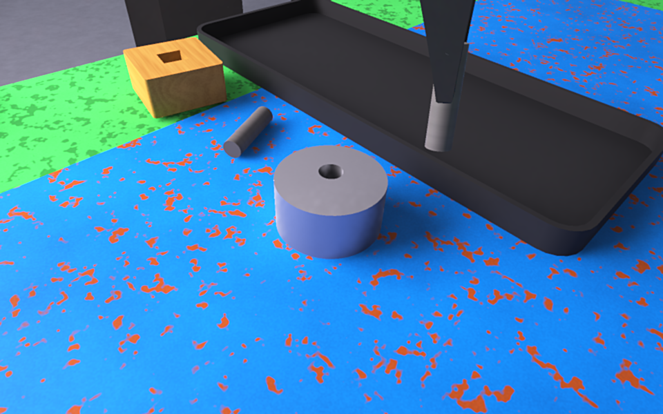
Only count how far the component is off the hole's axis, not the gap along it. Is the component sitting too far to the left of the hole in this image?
No
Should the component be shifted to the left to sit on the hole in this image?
Yes
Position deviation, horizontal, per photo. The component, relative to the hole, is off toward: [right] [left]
Right
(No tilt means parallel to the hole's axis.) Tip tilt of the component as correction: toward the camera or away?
As correction, the tip should be tilted 16° away from the camera.
